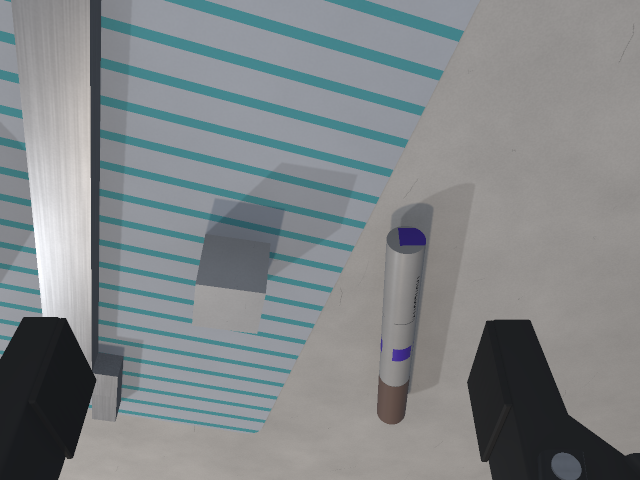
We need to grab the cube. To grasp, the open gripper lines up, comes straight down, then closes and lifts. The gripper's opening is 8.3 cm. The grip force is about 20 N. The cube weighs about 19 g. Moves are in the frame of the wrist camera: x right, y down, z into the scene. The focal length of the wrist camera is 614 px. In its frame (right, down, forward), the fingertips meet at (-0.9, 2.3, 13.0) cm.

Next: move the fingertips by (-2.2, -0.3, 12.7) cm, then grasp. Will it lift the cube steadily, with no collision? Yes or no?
Yes

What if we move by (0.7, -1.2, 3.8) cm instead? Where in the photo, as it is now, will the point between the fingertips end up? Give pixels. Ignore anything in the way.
(312, 283)

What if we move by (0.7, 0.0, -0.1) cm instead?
(312, 351)

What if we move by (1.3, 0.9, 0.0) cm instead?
(338, 393)
